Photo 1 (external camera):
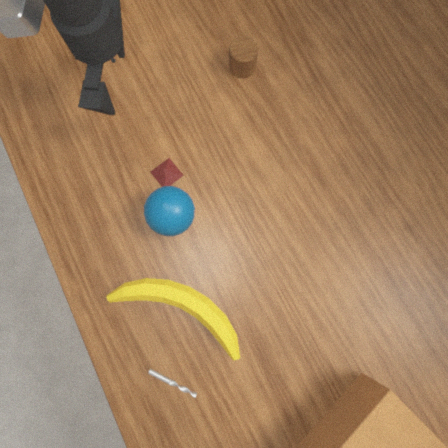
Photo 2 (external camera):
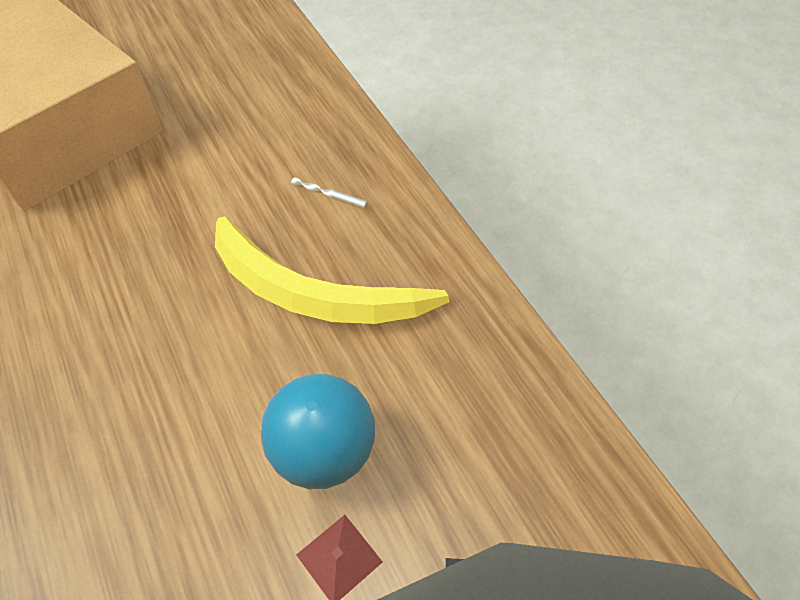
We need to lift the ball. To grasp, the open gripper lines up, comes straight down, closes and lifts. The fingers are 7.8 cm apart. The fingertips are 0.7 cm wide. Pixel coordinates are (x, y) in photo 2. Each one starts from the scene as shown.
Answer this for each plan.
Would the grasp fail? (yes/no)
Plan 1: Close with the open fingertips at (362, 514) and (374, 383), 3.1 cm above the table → yes
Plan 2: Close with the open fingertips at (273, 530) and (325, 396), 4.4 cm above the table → yes
